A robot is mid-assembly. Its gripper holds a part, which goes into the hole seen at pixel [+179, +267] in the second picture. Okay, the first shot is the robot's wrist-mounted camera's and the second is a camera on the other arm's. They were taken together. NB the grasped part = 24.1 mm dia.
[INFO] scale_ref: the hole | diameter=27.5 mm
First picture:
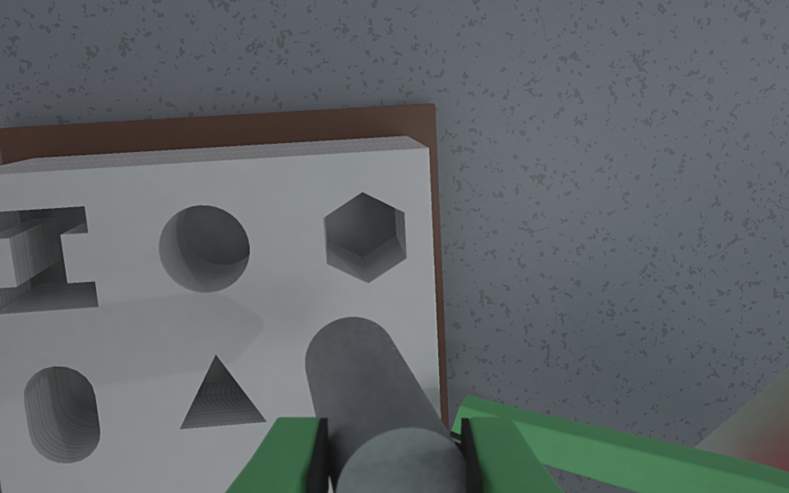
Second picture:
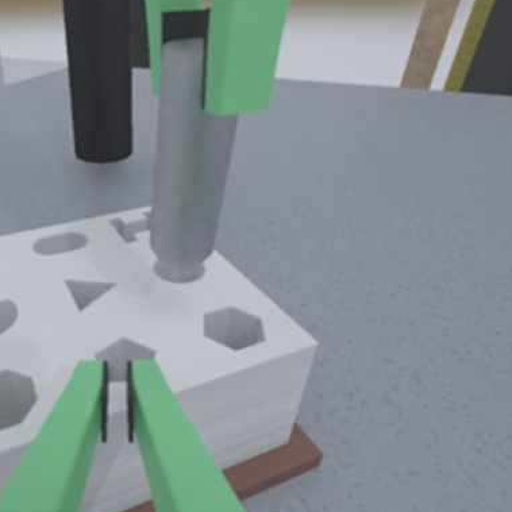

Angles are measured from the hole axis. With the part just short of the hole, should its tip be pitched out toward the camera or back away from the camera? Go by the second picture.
Out toward the camera
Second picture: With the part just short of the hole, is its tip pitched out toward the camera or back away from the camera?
Back away from the camera
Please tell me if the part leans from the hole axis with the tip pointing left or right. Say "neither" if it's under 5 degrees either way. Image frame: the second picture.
neither
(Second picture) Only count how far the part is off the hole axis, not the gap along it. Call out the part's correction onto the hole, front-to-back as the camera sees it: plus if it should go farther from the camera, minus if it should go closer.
+47.0 mm
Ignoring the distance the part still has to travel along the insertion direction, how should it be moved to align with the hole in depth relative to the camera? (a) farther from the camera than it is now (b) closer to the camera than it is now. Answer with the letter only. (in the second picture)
a
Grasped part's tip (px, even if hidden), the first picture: [343, 343]
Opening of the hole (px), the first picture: [204, 249]
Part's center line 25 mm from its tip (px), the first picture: [357, 375]
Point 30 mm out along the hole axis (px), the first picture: [186, 272]
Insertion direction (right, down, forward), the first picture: [-0.08, -0.20, 0.98]
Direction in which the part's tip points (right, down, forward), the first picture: [-0.19, -0.19, 0.96]
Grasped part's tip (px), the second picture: [177, 272]
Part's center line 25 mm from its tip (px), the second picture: [184, 219]
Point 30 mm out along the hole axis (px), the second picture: [182, 216]
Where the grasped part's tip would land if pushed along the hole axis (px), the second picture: [174, 328]
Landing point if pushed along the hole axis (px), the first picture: [342, 313]
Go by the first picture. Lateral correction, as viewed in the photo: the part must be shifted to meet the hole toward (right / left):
Left
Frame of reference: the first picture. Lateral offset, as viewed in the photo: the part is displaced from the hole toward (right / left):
Right
